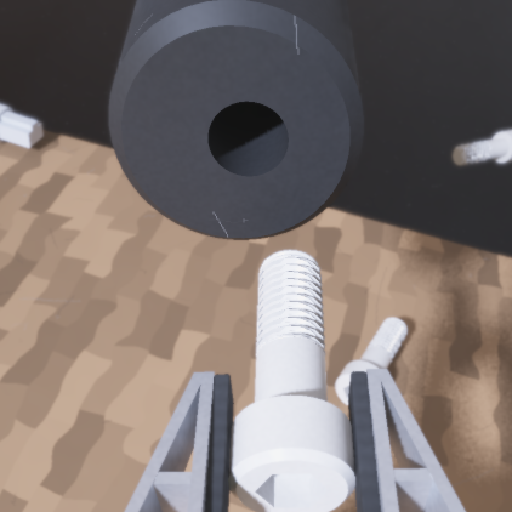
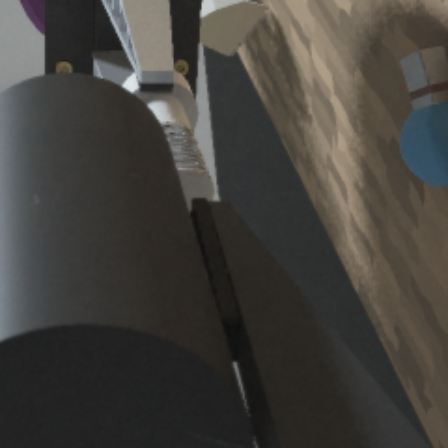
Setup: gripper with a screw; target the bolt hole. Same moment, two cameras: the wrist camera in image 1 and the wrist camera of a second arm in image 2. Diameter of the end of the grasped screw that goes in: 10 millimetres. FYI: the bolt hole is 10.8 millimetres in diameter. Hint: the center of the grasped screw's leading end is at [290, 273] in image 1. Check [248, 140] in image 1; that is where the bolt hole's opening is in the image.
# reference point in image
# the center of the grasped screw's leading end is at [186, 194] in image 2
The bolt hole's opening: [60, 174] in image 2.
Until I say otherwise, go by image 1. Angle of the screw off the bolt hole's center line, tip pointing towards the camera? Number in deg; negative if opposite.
-1
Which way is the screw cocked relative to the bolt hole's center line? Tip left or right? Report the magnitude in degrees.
0 degrees
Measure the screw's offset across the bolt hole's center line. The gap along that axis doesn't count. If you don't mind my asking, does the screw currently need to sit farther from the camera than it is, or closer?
closer
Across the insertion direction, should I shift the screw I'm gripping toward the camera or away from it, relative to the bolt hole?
I should shift it toward the camera.
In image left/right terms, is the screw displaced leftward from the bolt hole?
No
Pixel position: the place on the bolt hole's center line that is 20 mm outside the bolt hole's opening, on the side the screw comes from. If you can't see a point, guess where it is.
[244, 237]
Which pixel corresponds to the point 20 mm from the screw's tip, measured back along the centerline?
[290, 368]
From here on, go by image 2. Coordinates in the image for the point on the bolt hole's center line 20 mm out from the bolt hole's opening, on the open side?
[58, 122]
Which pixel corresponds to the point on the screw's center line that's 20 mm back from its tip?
[168, 140]
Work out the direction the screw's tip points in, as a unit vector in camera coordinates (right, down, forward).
[0.05, 0.37, -0.93]
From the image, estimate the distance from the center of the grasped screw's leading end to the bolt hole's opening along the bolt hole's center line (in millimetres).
2.3
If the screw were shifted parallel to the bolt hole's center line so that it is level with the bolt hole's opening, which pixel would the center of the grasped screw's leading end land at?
[188, 201]
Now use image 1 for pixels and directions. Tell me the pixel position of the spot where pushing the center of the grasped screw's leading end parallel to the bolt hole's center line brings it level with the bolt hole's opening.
[289, 263]
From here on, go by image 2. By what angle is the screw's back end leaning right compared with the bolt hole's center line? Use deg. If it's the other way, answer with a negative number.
-1
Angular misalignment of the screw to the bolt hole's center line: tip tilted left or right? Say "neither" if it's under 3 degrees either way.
neither
